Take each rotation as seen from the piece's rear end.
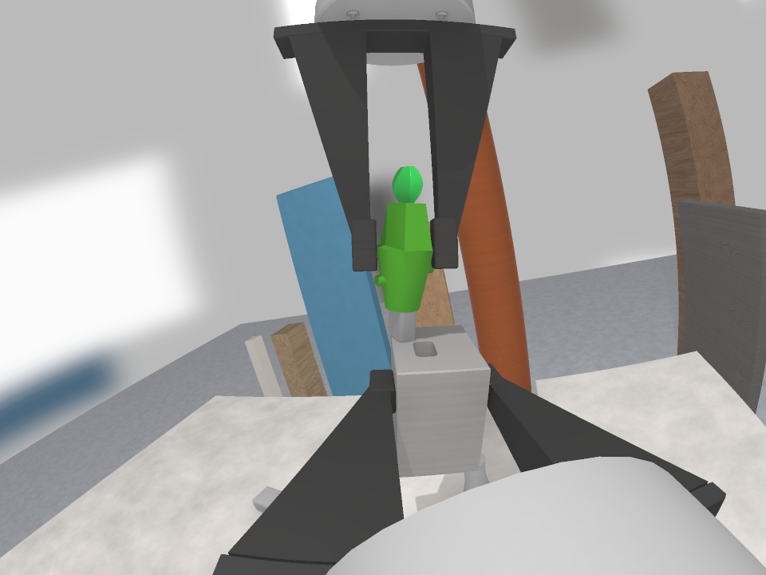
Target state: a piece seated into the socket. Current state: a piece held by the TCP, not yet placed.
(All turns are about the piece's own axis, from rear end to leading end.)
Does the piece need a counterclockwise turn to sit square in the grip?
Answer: No
